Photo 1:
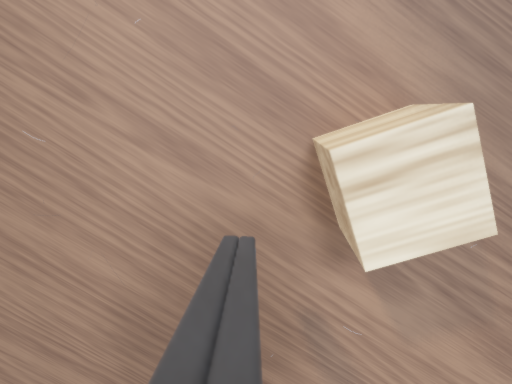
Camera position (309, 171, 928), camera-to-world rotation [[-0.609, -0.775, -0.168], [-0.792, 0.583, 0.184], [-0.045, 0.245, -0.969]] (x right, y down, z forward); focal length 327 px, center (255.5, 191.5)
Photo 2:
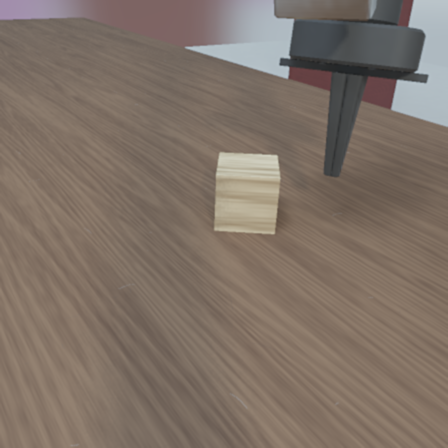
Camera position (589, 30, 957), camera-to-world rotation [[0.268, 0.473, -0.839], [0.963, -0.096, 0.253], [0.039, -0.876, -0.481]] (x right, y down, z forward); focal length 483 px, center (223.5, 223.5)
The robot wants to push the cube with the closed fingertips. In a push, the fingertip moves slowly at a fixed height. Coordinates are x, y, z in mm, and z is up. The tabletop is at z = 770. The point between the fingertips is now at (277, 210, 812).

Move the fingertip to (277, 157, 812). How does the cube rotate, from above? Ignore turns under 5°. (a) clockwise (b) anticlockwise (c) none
a

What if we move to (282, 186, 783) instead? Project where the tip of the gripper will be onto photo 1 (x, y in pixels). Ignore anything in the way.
(281, 179)

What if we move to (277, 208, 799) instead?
(245, 227)

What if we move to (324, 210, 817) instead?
(152, 144)
